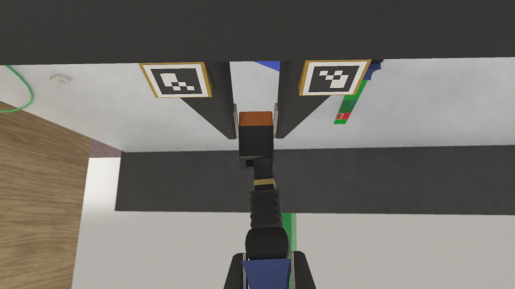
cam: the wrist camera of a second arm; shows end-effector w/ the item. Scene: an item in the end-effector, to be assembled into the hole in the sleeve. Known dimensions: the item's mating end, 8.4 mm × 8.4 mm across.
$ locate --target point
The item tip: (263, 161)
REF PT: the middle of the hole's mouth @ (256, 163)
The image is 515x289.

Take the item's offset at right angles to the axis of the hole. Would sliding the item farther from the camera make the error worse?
No
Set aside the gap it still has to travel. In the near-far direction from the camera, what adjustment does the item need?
Move it farther from the camera.
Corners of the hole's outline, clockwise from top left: (245, 160), (266, 159), (266, 167), (246, 167)
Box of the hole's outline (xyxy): [245, 159, 266, 167]
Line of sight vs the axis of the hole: 68°
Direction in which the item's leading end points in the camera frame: [-0.03, -0.91, 0.40]
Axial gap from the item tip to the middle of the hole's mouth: 0.9 mm
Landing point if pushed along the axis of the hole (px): (263, 159)
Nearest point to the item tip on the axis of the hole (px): (256, 165)
